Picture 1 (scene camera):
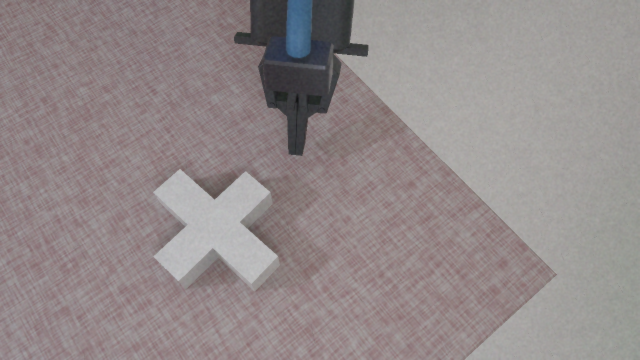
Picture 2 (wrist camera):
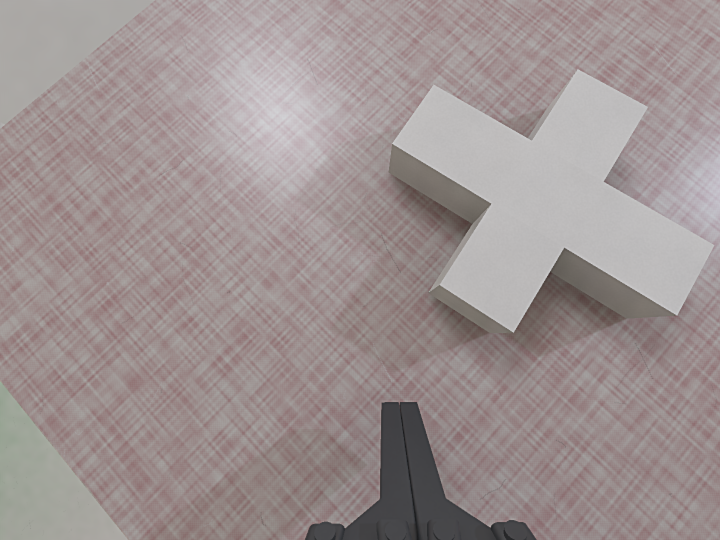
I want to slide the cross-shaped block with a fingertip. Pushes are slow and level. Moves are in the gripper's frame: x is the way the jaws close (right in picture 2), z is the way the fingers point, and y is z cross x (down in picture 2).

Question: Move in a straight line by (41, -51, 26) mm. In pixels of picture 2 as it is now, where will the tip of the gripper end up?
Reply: (505, 261)

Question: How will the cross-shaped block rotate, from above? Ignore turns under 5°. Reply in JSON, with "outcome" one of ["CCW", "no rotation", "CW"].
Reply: {"outcome": "no rotation"}

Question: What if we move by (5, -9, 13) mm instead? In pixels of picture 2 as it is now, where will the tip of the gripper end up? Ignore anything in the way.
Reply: (409, 384)

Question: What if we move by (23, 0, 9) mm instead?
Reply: (458, 409)
